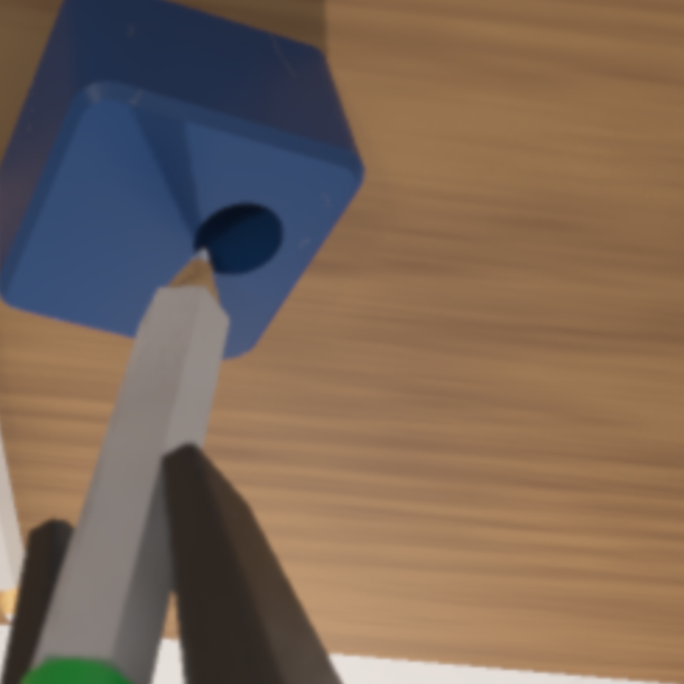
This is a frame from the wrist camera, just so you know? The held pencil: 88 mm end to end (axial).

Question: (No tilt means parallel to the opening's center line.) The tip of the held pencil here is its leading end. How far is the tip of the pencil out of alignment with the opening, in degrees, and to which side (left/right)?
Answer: 11.1 degrees, right
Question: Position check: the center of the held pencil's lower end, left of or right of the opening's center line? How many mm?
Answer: 4.8 mm left
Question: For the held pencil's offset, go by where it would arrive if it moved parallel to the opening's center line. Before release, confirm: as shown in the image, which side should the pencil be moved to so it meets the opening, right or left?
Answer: Right
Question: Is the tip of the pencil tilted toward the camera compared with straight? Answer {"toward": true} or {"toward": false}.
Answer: {"toward": false}
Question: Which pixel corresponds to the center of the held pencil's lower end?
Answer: (202, 253)
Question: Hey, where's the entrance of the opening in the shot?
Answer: (238, 240)
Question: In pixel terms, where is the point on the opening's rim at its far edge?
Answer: (244, 273)
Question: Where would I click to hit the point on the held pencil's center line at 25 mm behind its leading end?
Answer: (175, 353)
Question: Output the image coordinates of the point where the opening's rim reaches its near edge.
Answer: (231, 204)
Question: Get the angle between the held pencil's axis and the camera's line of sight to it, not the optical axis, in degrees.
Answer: 27.6
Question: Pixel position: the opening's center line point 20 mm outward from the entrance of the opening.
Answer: (260, 343)
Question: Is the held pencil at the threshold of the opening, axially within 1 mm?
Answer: Yes
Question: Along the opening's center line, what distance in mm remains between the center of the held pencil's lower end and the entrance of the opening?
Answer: 0.3 mm
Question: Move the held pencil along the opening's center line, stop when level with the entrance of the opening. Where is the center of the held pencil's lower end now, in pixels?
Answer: (202, 252)
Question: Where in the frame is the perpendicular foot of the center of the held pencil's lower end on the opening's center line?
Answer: (238, 241)
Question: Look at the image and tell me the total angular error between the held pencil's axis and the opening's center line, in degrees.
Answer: 17.6
